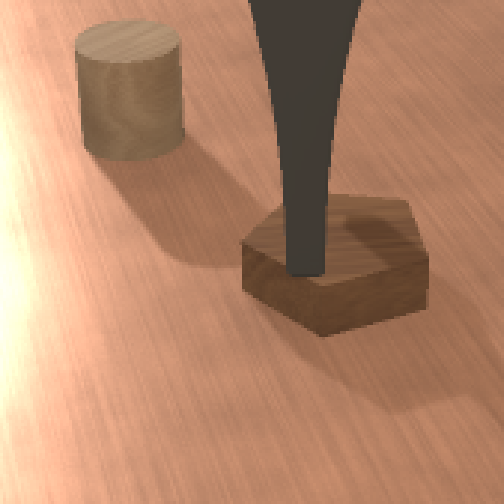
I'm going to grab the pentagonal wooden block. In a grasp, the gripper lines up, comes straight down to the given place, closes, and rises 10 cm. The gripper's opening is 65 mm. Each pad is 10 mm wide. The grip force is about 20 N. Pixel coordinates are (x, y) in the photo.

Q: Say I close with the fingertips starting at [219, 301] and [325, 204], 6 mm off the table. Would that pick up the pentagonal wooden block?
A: Yes
